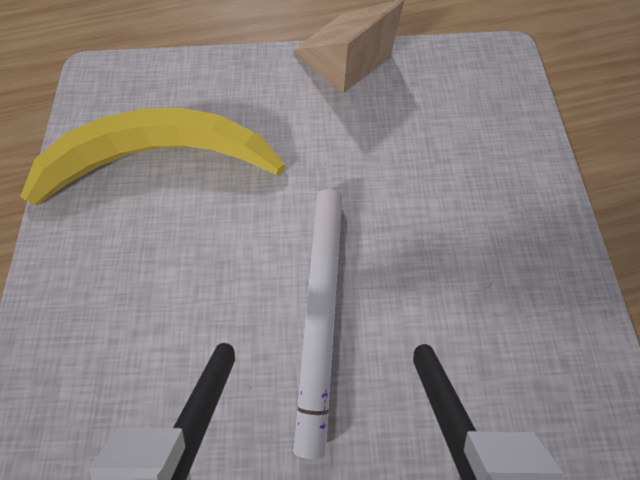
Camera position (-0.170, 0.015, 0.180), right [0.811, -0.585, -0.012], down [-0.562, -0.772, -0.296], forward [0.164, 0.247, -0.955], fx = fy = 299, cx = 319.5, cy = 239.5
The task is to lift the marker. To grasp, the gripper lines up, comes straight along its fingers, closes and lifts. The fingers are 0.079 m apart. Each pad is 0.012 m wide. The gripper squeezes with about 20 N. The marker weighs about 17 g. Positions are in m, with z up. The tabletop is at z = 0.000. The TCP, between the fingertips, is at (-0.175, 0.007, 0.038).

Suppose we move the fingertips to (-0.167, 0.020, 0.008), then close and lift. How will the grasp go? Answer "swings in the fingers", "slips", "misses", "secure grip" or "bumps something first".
secure grip
